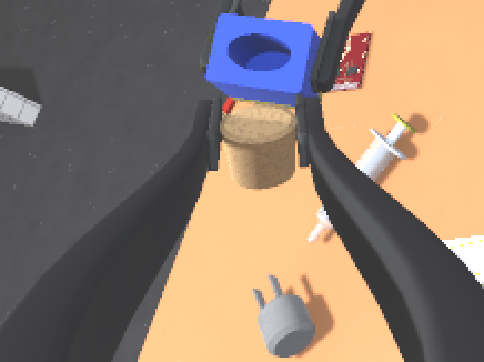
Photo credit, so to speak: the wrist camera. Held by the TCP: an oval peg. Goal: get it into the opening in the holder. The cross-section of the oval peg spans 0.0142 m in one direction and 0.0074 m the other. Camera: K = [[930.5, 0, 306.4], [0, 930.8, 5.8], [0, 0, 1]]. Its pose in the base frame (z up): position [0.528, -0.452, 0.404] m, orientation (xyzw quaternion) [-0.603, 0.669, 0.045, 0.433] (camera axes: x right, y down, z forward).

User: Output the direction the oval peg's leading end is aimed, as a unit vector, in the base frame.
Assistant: [0.15, 0.66, -0.74]
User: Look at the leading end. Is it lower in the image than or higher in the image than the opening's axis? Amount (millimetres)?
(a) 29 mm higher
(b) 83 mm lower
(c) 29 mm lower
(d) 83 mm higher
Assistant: c
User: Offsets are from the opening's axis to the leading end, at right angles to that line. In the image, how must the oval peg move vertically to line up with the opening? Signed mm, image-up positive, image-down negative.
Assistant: +29 mm
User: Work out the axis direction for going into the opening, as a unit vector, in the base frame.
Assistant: [0.25, 0.46, -0.85]
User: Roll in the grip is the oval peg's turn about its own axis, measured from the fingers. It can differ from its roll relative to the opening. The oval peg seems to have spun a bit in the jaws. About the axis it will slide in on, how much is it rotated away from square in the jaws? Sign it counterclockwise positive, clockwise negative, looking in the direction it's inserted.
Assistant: 5.0°
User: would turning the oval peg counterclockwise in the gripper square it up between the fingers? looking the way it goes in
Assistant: no
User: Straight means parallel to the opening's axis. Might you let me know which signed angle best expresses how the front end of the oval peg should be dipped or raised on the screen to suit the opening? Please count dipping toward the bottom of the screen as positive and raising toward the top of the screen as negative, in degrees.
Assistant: -4.9°
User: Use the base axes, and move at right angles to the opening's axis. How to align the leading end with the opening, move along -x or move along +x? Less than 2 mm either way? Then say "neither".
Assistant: +x
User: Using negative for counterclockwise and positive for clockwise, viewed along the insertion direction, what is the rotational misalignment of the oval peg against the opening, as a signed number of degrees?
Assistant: -18.6°
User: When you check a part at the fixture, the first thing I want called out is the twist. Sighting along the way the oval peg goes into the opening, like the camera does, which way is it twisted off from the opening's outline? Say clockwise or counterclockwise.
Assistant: counterclockwise
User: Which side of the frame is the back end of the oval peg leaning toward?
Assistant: Right
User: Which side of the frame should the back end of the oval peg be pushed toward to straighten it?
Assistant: Left
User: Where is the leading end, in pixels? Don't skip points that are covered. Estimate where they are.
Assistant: (263, 173)
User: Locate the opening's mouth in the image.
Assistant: (258, 52)
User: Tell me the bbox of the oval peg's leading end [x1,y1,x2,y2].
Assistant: [236, 160, 290, 186]
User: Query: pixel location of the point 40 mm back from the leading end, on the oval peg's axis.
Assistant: (258, 123)
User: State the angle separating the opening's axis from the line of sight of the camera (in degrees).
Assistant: 21.5 deg
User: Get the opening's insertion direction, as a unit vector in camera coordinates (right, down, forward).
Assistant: [0.21, 0.31, 0.93]
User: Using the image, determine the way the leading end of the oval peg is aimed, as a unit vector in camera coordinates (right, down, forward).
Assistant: [-0.02, 0.39, 0.92]
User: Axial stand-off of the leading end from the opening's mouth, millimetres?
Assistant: 2 mm
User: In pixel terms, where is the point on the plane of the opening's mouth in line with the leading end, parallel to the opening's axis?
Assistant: (265, 174)
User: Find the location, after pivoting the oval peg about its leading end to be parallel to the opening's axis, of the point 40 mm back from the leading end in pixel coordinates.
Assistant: (208, 142)
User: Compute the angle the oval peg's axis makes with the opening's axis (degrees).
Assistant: 14.1 deg
